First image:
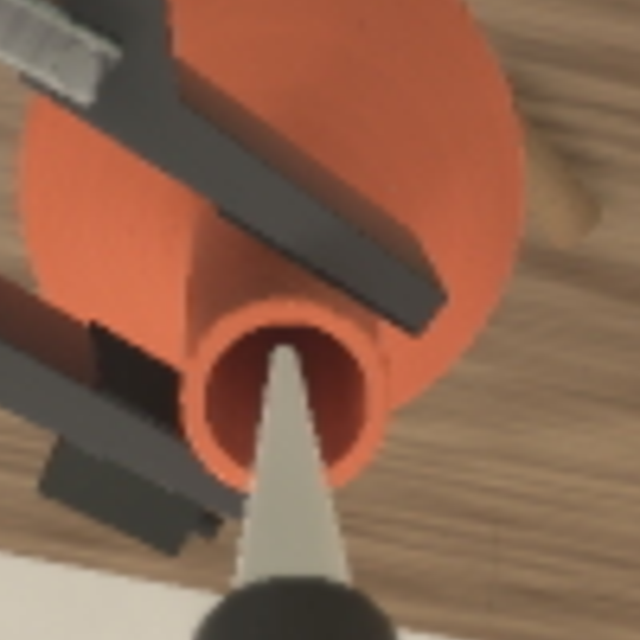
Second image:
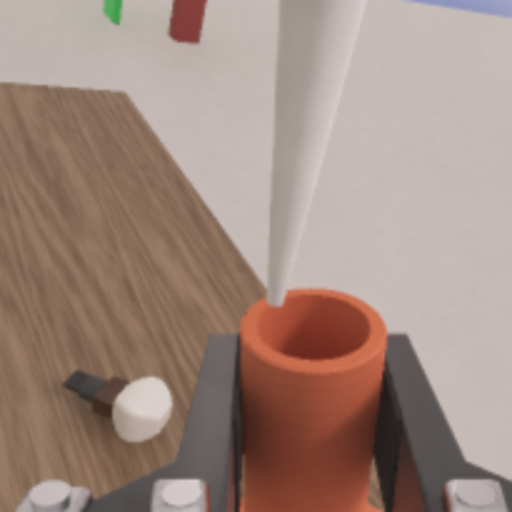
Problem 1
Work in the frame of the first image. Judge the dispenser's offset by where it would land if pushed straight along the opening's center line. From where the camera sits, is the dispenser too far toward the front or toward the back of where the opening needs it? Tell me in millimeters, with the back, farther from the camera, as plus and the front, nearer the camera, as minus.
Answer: -7.7 mm
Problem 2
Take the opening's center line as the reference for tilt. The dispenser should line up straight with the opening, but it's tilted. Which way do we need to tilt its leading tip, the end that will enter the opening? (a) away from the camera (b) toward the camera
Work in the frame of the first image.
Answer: a
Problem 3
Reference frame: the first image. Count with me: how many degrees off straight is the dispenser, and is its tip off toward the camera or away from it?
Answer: 9 degrees, toward the camera.
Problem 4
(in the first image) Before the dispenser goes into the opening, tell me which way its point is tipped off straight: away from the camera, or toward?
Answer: Toward
